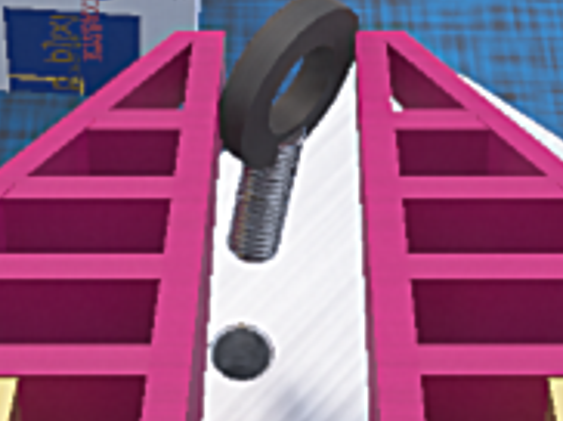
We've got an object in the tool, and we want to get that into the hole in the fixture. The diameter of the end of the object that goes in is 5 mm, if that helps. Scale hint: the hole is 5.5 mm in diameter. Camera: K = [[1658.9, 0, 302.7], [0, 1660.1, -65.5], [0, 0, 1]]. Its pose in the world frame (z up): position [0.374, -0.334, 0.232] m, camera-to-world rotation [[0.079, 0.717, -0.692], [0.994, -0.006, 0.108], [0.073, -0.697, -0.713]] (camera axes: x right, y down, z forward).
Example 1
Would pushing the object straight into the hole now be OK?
Not yet. Swing the object's rear end 5.1° left and 10.2° towards the camera, pivoting on its tip. Shift the object 2.8 mm towards the camera. Then guide it straight in.

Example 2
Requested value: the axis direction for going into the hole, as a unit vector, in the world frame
[0.00, 0.00, -1.00]

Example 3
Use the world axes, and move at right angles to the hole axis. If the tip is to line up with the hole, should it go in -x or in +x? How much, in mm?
2.8 mm +x

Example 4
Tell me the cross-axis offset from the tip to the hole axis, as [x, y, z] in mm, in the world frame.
[2.8, -0.5, 0.0]

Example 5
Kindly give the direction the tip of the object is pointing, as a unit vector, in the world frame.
[0.16, -0.11, -0.98]

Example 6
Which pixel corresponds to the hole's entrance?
(241, 351)

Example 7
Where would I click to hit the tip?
(252, 245)

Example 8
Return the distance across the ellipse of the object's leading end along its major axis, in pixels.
53

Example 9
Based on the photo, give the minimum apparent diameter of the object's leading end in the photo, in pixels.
39

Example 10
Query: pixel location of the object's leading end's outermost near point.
(250, 265)

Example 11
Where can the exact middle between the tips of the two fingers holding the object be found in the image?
(289, 54)

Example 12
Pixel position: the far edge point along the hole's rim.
(244, 326)

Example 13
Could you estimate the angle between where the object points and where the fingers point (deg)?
82.2

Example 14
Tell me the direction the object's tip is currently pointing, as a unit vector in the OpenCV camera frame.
[-0.17, 0.80, 0.57]

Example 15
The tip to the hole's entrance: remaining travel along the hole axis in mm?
13.6 mm

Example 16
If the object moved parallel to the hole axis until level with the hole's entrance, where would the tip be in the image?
(244, 325)

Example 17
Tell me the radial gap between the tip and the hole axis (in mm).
2.8

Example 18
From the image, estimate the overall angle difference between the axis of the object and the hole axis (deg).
11.4
